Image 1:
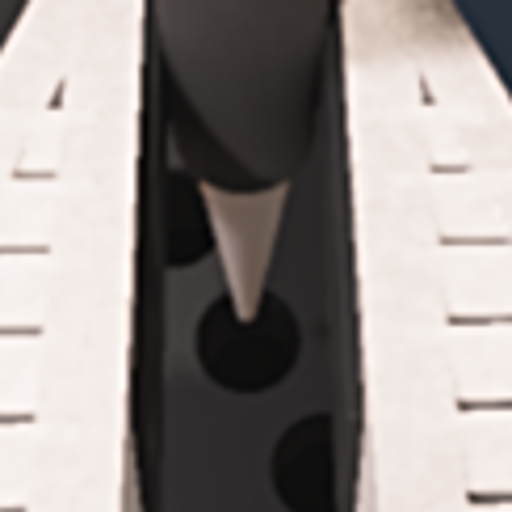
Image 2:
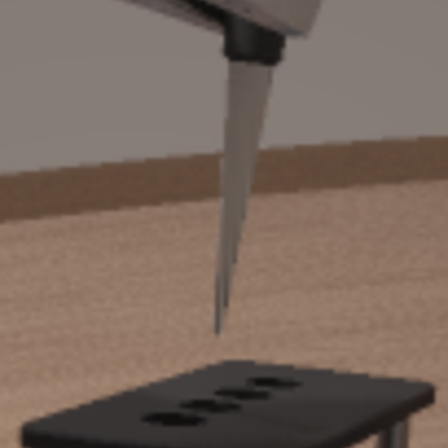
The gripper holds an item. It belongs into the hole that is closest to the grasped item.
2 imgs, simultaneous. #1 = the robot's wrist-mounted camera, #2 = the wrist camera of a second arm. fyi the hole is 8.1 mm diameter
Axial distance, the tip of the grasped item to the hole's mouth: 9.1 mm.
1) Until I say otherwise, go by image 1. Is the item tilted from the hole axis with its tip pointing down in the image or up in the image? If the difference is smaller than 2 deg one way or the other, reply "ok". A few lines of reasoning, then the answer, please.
Tip at (246, 312)
30 mm back along its center line: (244, 161)
If it were straight, that would be at (226, 202)
The difference has a component of 42.2 px up in the image
At about 17.78 px/mm, that's 42.2 / 17.78 = 2.4 mm
Its tail end leans asin(2.4 / 30) = 5° that way, so its tip points down in the image
Answer: down
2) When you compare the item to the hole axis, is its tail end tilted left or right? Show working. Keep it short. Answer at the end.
Tip at (246, 312)
30 mm back along its center line: (244, 161)
If it were straight, that would be at (226, 202)
The difference has a component of 16.6 px right
At about 18.34 px/mm, that's 16.6 / 18.34 = 0.9 mm
Its tail end leans asin(0.9 / 30) = 2° that way, so its tip points left
Answer: right
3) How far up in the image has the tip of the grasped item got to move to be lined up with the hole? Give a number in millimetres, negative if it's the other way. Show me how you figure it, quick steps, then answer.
Tip at (246, 312), hole at (247, 340)
Gap along the axis ≈ 9.1 mm
Pushed straight in, it lands at (251, 335)
Its miss has a component of 4.3 px up in the image
Scale that way ≈ 13.2 px/mm
Offset = 4.3 / 13.2 = 0.3 mm
Answer: -0.3
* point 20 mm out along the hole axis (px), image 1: (236, 283)
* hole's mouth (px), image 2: (210, 406)
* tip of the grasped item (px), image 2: (217, 334)
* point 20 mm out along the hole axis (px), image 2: (217, 248)
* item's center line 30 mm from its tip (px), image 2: (247, 97)
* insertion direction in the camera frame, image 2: [-0.03, 0.95, 0.30]
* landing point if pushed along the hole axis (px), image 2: (214, 406)
